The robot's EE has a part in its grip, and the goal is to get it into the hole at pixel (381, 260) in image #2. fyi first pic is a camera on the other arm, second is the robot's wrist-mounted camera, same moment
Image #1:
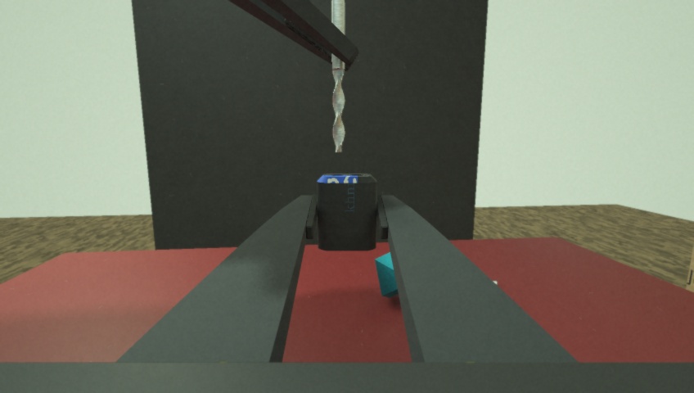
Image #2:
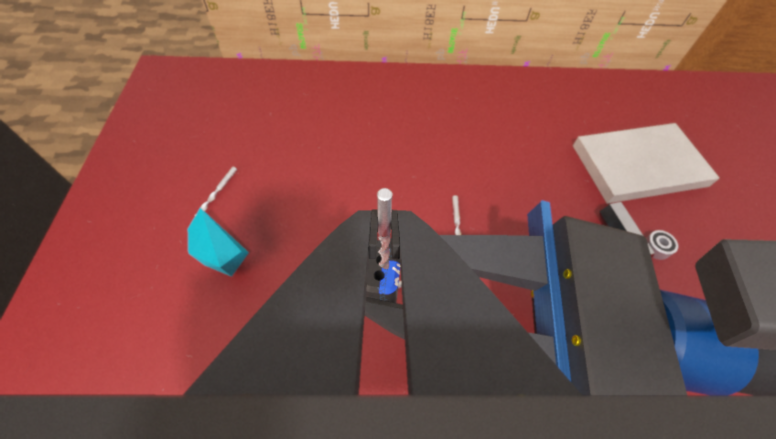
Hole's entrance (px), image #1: (356, 175)
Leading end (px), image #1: (338, 151)
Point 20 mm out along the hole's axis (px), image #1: (357, 123)
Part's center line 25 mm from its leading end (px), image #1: (338, 84)
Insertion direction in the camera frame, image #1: [0.00, 0.99, 0.15]
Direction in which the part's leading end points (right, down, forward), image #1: [0.00, 0.99, 0.15]
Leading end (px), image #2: (384, 266)
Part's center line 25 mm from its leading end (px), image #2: (384, 238)
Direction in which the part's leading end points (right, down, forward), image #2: [-0.01, 0.52, 0.85]
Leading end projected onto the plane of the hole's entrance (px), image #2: (383, 274)
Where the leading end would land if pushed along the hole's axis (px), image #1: (338, 175)

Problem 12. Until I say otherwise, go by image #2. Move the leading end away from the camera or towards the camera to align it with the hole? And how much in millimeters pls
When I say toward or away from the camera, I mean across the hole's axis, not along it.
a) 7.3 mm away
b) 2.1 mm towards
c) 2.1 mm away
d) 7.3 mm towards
a

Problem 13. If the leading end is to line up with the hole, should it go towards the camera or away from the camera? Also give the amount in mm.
7.3 mm away

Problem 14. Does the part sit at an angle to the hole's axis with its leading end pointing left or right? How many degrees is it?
0 degrees

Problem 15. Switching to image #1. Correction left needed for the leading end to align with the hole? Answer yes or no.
No

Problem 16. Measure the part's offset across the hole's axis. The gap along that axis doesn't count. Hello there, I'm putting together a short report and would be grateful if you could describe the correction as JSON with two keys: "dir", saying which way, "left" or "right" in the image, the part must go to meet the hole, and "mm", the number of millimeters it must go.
{"dir": "right", "mm": 7.1}

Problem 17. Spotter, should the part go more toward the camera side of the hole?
No

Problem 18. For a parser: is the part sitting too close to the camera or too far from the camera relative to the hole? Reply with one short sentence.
It is too close to the camera.
